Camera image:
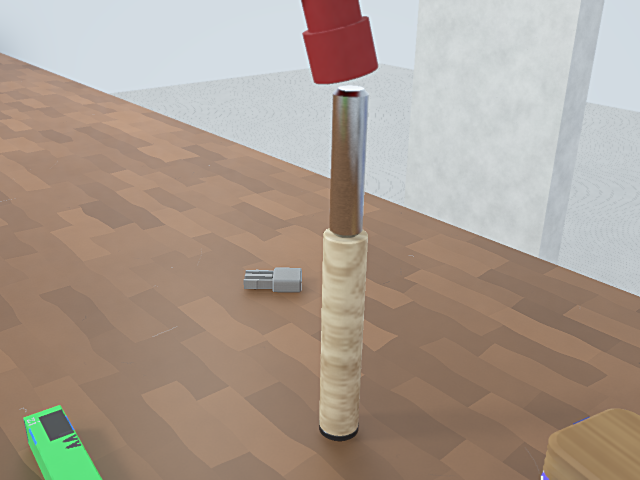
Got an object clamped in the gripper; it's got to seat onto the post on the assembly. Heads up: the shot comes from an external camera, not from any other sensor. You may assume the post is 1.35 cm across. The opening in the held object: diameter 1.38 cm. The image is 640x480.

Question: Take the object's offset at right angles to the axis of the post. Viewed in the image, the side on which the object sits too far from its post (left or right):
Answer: Left
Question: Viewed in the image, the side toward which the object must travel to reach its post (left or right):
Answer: Right
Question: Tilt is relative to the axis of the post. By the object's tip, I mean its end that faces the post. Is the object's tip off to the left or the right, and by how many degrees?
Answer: The right, 14°
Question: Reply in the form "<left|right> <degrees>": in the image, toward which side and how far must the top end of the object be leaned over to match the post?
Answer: right 14
